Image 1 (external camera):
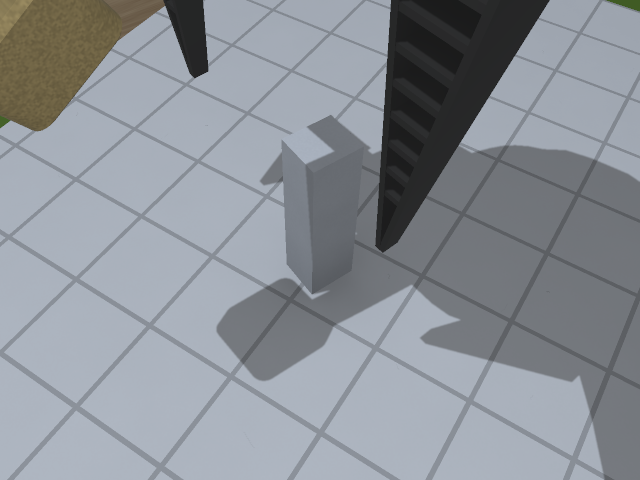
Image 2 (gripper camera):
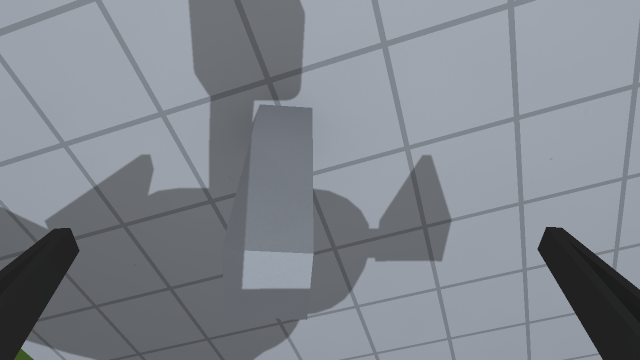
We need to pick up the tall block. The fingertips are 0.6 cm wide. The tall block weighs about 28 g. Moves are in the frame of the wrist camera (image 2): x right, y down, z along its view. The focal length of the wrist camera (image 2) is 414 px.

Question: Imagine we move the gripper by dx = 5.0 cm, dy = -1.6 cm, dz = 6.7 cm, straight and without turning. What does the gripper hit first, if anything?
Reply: The tall block

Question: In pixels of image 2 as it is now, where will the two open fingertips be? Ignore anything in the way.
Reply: (312, 173) and (579, 173)

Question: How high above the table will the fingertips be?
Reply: 0.8 cm
